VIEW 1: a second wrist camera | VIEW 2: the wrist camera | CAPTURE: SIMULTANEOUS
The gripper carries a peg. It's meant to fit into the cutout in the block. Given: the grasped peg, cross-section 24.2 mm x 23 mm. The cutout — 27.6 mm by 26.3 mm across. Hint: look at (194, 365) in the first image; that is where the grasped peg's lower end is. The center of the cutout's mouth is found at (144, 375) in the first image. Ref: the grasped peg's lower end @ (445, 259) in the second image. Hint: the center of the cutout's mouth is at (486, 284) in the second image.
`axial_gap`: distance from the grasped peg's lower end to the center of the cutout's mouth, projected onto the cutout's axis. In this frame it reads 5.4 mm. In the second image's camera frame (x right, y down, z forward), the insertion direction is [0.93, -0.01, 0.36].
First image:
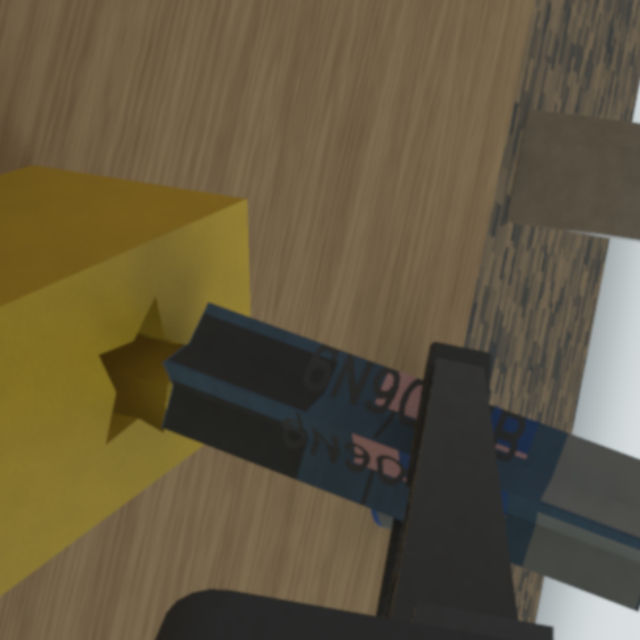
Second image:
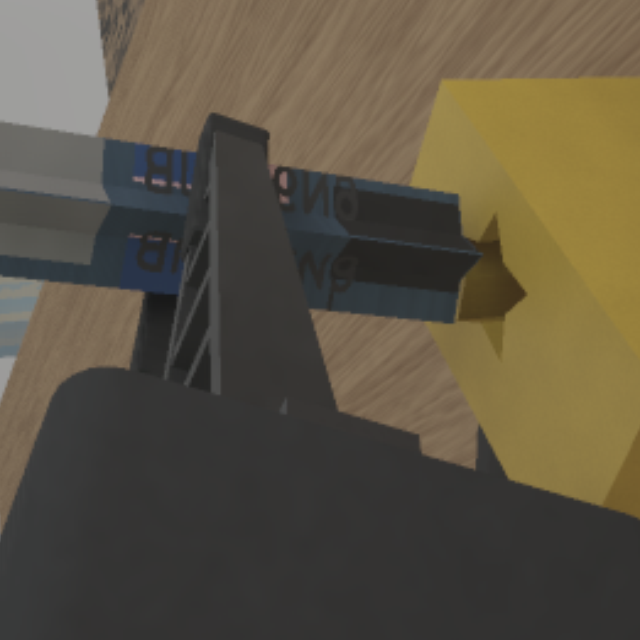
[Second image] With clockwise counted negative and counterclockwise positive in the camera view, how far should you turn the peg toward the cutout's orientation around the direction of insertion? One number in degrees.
-10°
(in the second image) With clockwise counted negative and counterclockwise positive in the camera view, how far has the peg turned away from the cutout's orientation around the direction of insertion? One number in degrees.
+10°
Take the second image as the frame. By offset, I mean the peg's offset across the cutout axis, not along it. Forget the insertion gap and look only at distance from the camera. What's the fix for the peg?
Move it toward the camera.
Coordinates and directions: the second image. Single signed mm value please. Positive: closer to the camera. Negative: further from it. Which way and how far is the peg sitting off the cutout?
-5
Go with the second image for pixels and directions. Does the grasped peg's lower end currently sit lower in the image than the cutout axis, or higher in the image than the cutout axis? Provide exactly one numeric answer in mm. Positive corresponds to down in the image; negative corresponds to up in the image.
-5
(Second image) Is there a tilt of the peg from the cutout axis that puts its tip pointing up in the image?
No
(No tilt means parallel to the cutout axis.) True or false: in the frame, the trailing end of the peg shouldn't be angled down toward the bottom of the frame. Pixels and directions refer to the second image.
False
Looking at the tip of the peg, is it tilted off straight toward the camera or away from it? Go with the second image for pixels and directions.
Away
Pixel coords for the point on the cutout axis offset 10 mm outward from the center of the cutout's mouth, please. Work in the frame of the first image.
(192, 385)
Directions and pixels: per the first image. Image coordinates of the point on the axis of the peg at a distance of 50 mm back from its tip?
(443, 459)
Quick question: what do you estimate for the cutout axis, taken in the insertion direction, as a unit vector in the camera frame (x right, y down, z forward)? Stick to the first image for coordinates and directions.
[-0.95, -0.16, 0.28]
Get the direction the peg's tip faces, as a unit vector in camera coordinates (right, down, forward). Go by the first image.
[-0.93, -0.32, 0.17]
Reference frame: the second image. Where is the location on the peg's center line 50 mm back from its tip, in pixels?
(200, 227)
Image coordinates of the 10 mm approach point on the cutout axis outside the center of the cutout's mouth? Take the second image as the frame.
(438, 288)
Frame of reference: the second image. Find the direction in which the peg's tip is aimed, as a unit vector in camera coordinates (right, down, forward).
[0.90, 0.18, 0.41]
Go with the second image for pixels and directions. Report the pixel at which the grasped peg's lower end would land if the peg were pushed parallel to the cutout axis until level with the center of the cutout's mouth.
(470, 257)
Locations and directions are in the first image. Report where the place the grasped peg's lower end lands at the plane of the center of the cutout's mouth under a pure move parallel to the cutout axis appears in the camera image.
(169, 360)
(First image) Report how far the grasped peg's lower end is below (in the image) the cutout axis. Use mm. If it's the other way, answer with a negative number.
-4
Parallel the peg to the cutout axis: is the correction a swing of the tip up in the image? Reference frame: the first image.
No
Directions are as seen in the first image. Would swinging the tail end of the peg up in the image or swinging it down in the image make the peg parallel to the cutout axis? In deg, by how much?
Up, 8 degrees
